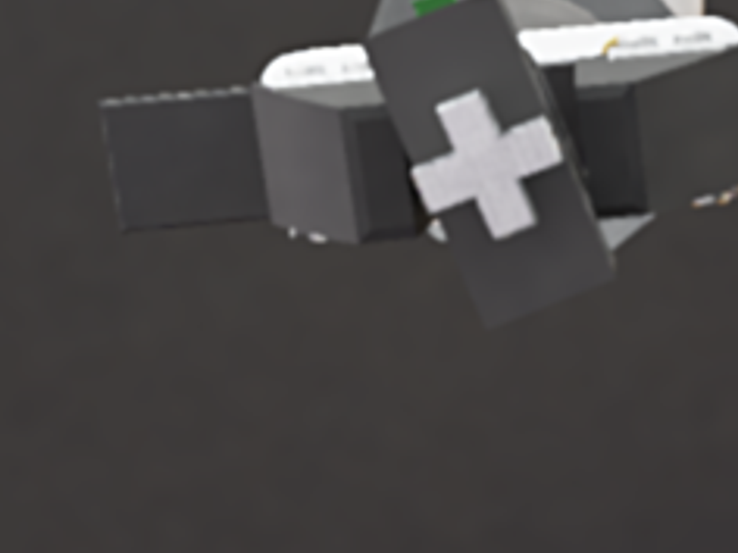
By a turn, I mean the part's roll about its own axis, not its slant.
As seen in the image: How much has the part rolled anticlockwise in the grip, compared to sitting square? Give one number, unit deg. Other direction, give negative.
16

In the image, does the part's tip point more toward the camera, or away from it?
toward
